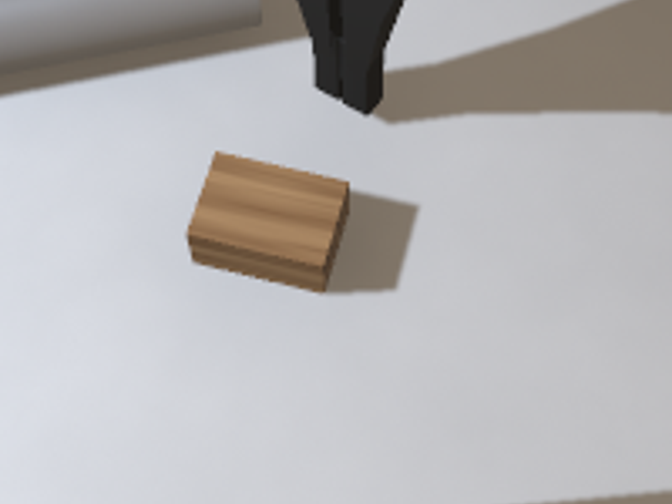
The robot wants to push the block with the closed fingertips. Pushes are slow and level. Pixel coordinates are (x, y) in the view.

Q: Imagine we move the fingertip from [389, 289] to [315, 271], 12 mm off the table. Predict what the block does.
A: It slides, and turns clockwise by about 20° (seen from above).
